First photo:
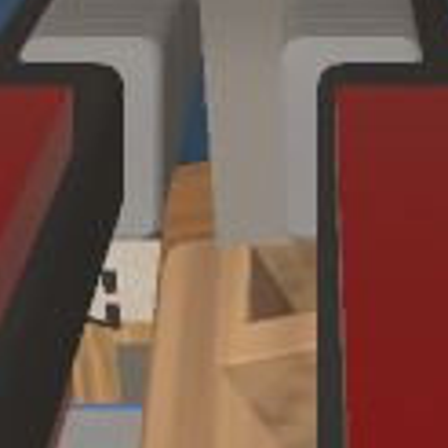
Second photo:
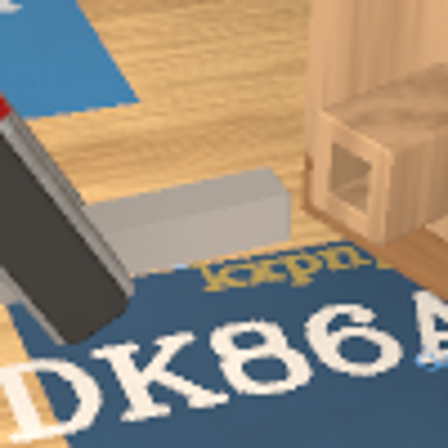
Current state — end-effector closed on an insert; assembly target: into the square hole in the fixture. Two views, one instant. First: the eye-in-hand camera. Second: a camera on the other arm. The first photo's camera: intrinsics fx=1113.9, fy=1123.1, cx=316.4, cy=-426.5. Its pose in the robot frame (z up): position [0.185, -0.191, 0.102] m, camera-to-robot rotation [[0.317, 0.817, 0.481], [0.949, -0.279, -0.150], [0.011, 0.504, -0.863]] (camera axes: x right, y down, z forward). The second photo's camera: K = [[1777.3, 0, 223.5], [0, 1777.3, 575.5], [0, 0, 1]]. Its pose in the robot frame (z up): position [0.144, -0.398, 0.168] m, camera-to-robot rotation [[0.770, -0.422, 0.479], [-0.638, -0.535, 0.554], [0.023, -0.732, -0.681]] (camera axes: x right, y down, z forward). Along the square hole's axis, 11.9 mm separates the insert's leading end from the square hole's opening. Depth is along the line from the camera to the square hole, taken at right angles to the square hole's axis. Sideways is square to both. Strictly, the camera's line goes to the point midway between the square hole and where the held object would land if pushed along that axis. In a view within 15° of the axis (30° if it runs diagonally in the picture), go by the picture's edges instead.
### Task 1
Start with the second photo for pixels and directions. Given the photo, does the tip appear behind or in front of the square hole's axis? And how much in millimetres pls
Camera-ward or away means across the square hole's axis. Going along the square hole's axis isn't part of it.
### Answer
1 mm behind

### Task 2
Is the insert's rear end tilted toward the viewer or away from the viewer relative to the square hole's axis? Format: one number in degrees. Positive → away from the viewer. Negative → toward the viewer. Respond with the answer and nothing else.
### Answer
15.7

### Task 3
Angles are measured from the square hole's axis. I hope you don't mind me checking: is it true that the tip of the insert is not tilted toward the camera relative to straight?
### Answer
No

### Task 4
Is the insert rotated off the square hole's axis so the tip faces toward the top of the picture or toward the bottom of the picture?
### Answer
down
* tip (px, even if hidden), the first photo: (256, 211)
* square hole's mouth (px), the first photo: (284, 273)
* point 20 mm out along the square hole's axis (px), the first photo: (220, 171)
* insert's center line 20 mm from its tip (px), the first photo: (251, 85)
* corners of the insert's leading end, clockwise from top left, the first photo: (227, 181), (289, 181), (287, 243), (222, 243)
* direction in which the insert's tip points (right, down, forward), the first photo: [0.00, 0.88, 0.48]
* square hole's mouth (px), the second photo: (347, 179)
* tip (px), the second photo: (281, 203)
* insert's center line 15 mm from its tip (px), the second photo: (183, 224)
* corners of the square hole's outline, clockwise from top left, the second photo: (330, 142), (369, 165), (364, 216), (326, 192)
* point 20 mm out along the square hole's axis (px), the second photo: (243, 224)
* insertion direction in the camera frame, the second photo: [0.77, -0.42, 0.48]
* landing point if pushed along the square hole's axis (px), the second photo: (342, 177)
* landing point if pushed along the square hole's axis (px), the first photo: (293, 270)

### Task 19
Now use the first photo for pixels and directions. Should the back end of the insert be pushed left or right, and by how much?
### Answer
Left, 16.6°

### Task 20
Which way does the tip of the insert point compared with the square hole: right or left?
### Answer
Left
